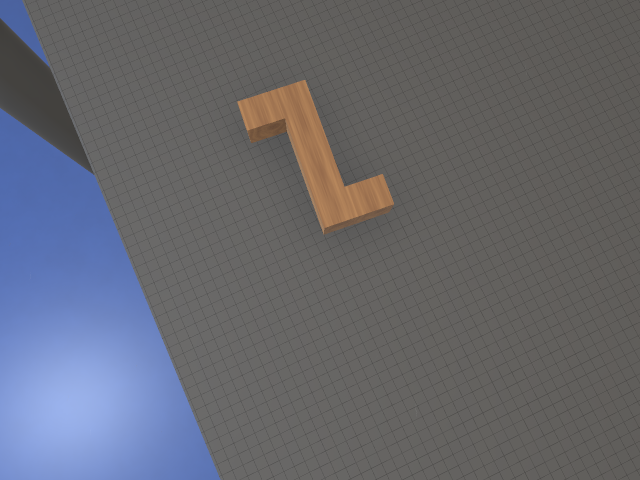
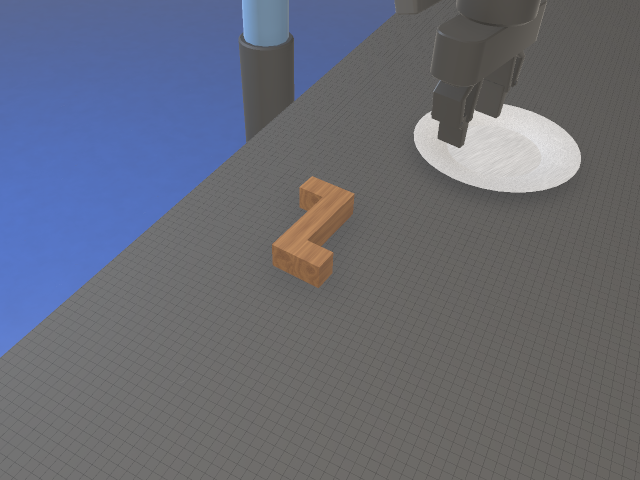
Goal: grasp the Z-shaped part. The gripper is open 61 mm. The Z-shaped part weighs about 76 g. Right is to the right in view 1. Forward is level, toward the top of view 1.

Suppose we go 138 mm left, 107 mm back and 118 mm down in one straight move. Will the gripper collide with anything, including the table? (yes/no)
no
